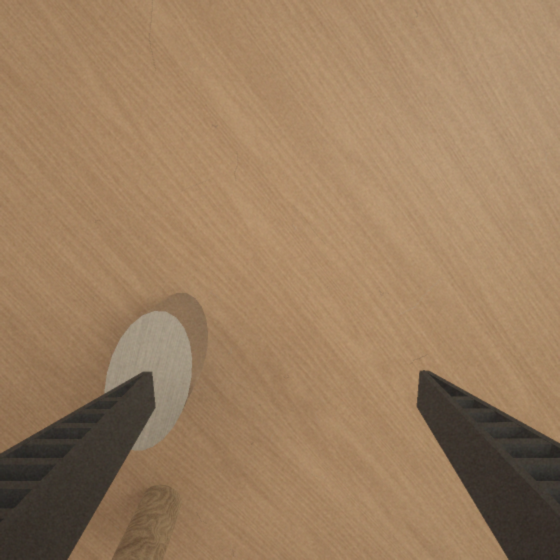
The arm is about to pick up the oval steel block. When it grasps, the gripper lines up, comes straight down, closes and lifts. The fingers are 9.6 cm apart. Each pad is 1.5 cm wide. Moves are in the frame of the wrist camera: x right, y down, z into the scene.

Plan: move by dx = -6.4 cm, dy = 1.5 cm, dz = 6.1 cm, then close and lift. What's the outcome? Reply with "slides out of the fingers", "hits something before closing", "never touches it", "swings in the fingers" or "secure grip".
secure grip

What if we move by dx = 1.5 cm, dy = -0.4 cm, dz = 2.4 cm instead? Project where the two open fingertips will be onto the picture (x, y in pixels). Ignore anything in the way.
(209, 363) and (431, 362)

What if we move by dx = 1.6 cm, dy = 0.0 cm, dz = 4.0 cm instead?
(218, 362) and (417, 361)

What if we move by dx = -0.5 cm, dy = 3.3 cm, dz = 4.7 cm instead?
(178, 424) and (369, 423)

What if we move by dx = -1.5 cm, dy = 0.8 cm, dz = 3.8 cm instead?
(151, 380) and (353, 379)
